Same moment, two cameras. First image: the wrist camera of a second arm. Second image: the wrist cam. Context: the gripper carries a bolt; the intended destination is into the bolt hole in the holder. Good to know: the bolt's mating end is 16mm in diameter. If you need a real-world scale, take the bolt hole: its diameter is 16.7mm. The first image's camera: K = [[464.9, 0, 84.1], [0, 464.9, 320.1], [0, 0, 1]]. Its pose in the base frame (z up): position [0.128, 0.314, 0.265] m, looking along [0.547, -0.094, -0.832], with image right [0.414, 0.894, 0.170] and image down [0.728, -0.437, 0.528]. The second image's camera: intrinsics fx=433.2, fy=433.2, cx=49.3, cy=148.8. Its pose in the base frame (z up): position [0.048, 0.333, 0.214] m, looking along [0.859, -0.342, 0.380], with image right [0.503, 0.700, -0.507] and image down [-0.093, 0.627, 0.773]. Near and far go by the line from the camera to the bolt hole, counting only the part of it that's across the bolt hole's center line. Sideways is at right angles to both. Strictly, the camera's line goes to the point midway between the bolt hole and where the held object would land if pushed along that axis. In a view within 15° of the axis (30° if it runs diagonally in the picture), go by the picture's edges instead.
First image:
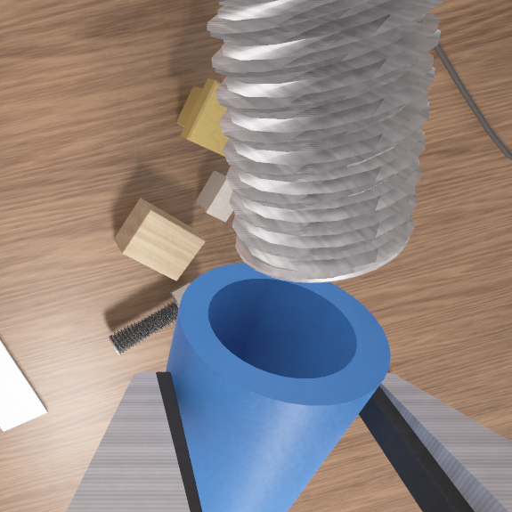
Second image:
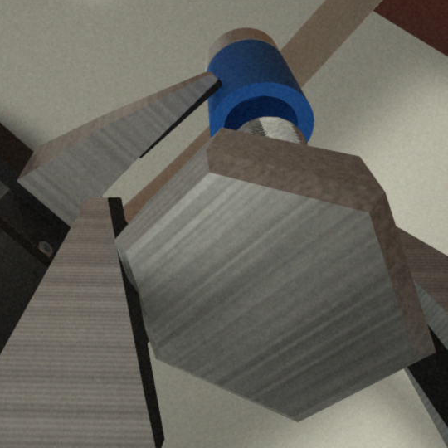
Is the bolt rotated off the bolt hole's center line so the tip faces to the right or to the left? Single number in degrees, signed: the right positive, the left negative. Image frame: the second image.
+4

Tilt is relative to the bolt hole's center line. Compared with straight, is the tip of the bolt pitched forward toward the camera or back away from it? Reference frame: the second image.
The tip is pitched back away from the camera.

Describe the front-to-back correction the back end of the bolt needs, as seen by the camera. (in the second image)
Leaning away from the camera

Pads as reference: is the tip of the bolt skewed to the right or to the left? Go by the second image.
Right
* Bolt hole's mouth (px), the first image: (280, 323)
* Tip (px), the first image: (316, 237)
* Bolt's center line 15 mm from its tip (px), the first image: (316, 81)
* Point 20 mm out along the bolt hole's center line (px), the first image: (350, 159)
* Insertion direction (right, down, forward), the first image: [-0.02, 0.72, 0.69]
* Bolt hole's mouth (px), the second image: (259, 127)
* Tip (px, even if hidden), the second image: (267, 149)
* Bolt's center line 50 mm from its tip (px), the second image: (258, 232)
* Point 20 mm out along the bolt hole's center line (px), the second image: (272, 168)
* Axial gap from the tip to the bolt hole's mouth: 11.7 mm
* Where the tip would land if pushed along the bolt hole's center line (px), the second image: (261, 126)
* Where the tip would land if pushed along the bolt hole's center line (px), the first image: (280, 321)
